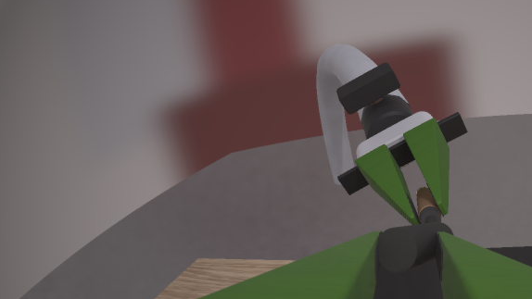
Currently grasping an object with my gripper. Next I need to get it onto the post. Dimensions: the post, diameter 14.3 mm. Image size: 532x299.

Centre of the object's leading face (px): (437, 238)
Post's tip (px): (431, 223)
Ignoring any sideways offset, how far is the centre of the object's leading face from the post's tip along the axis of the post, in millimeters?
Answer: Hard to tell when looking along the axis: probably 16 to 38 mm. A look from the side would settle it.
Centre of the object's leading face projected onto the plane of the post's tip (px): (434, 225)
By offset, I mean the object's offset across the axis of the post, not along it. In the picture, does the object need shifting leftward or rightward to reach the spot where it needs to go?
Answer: It needs shifting leftward.
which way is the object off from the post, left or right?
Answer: right
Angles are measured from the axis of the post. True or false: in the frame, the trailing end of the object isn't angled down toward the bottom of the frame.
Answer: True
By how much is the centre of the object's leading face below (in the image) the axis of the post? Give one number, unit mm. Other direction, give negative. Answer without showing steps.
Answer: 1.6
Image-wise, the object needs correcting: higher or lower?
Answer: Higher
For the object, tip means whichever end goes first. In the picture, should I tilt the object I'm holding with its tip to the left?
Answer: Yes
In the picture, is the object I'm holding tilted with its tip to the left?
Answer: No
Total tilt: 26°
